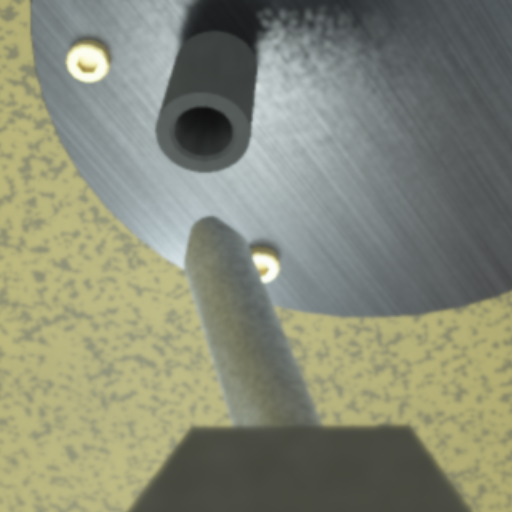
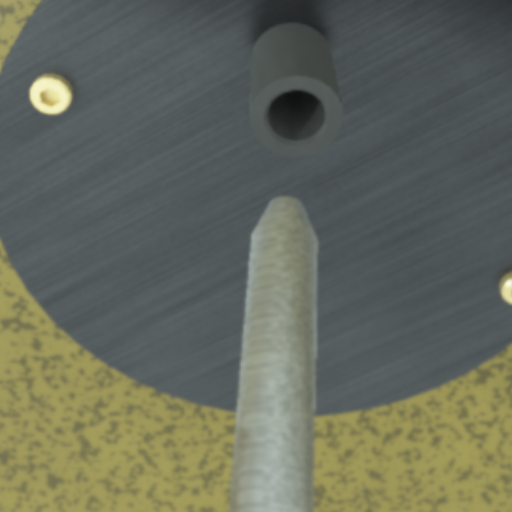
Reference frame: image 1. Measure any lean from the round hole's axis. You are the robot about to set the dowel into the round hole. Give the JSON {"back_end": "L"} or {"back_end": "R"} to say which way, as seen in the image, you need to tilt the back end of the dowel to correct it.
{"back_end": "L"}

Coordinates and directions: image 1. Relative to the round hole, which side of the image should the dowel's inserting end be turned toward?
Right

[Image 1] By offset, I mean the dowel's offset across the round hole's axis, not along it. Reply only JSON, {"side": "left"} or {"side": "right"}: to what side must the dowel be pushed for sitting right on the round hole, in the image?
{"side": "left"}

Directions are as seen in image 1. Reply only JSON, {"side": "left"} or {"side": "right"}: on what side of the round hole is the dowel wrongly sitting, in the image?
{"side": "right"}

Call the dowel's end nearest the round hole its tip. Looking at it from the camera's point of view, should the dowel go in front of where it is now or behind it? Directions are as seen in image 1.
front

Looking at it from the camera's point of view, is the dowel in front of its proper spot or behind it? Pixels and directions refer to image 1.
behind
